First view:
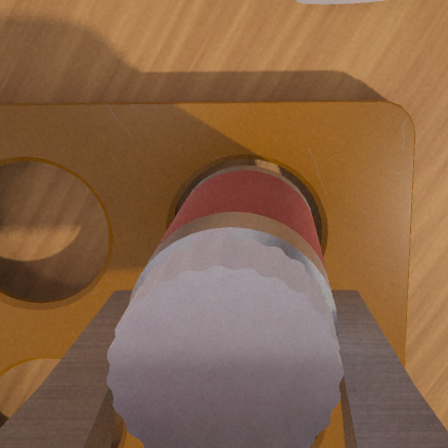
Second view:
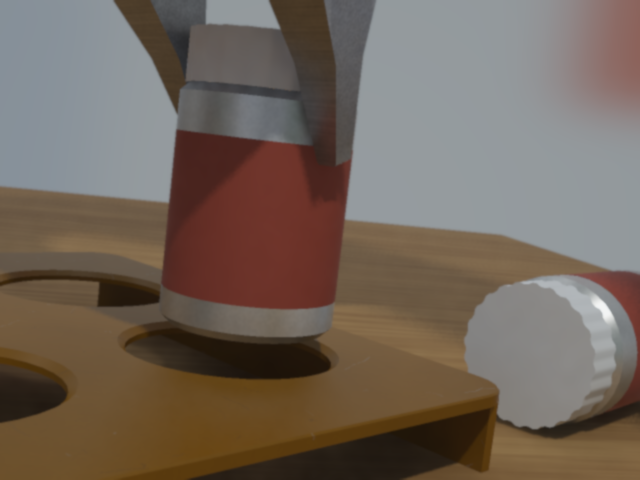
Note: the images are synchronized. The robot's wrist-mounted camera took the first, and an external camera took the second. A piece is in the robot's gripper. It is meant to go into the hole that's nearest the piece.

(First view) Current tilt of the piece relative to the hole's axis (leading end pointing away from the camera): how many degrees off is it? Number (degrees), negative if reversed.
0
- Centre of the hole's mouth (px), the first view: (246, 233)
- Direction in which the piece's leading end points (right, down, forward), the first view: [0.00, -0.18, 0.98]
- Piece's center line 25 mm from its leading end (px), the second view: (256, 218)
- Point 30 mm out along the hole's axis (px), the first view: (240, 278)
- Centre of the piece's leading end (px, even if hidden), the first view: (246, 228)
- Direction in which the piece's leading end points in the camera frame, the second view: [-0.12, 0.99, 0.12]
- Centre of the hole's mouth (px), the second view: (229, 346)
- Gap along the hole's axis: 5 mm
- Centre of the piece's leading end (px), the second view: (245, 323)
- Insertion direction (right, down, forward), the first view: [0.00, -0.18, 0.98]
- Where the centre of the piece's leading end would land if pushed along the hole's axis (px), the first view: (247, 222)
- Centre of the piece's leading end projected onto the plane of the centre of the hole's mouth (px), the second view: (242, 345)
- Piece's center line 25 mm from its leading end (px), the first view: (241, 265)
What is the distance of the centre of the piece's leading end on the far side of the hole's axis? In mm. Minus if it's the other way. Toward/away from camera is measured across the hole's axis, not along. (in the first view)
-4
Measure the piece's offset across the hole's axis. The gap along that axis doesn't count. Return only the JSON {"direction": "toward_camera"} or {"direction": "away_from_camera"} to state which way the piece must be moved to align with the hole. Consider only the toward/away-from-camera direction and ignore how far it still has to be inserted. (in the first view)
{"direction": "away_from_camera"}
